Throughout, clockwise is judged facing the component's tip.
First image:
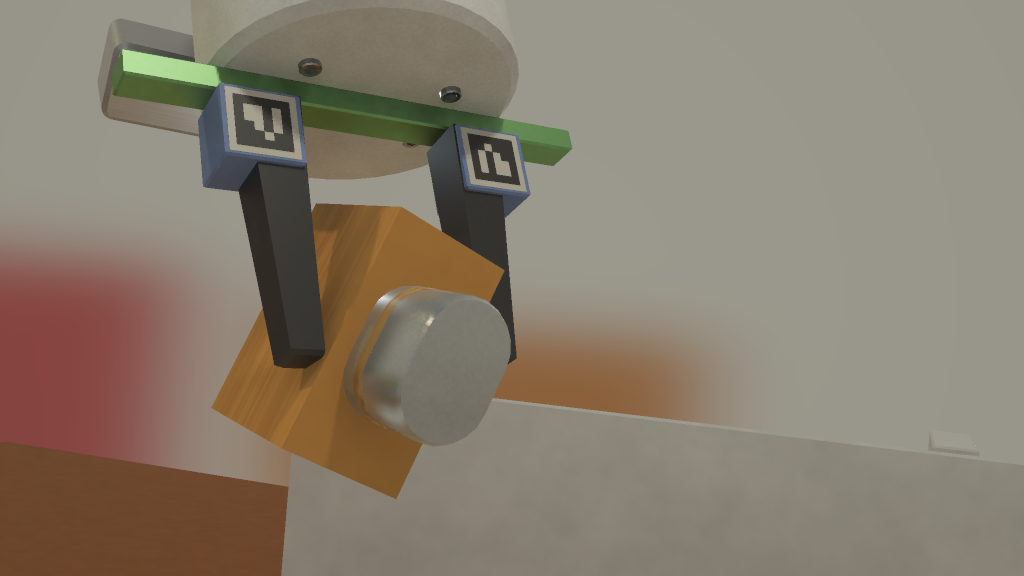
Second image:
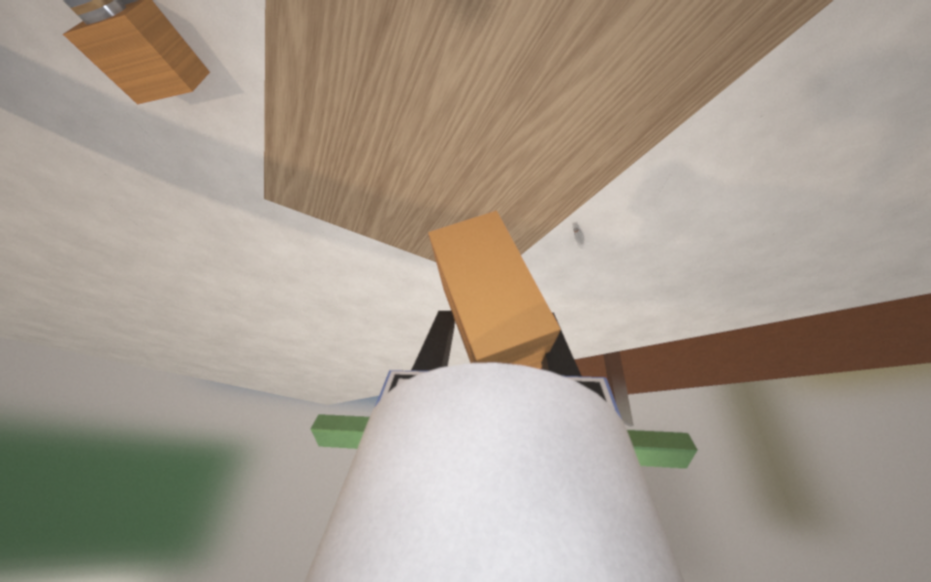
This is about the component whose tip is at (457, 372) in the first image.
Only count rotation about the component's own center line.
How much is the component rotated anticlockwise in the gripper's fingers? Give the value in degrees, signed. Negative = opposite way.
-22.6

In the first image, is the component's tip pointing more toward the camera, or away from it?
toward

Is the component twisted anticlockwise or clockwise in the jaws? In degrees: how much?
clockwise, 22.6 deg
